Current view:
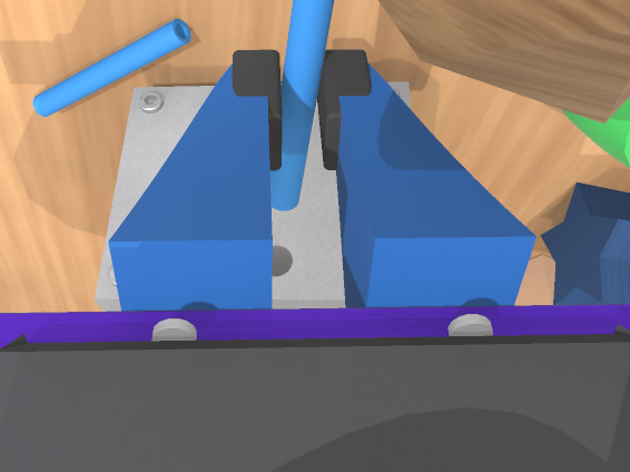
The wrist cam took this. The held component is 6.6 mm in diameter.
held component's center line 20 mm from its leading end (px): (294, 124)
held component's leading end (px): (282, 198)
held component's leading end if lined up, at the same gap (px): (266, 214)
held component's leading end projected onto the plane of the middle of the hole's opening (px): (290, 245)
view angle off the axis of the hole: 25°

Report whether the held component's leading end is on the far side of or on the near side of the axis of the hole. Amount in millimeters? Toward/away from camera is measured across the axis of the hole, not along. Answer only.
2.9 mm to the far side
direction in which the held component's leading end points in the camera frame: [-0.10, 0.77, 0.63]
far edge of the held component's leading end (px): (279, 186)
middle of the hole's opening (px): (276, 260)

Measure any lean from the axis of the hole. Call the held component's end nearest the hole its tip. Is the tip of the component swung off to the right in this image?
No.

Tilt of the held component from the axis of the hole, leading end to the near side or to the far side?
near side
